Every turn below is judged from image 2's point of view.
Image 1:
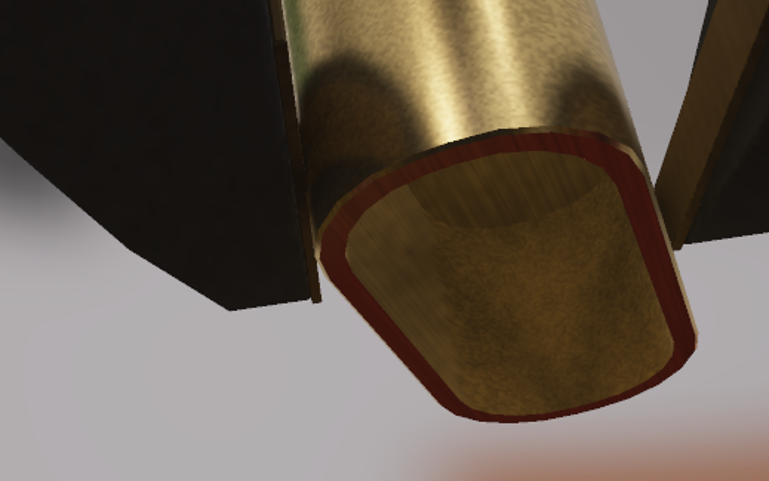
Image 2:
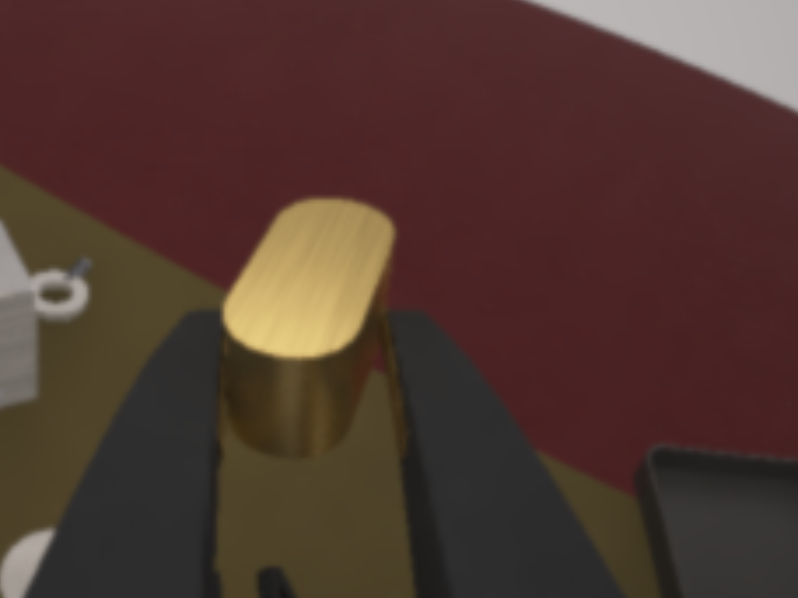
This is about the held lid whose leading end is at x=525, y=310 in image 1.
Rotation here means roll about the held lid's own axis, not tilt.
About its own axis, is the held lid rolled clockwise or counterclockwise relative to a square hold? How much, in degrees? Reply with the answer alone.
clockwise, 19 degrees
